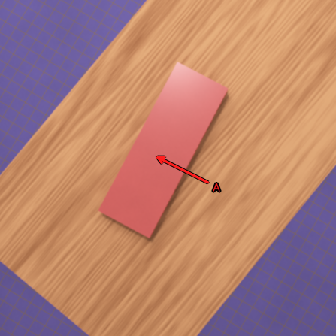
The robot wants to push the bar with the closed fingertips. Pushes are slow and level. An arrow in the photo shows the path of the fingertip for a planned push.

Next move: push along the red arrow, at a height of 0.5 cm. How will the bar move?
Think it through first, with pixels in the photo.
The push goes from (207, 182) to (157, 157).
In the photo, it goes mostly left.
The center of mass is at (164, 149).
The push's line passes below the center of mass.
Pushing left, below the center of mass, turns it clockwise.
Answer: It slides, and turns clockwise by about 10° (seen from above).
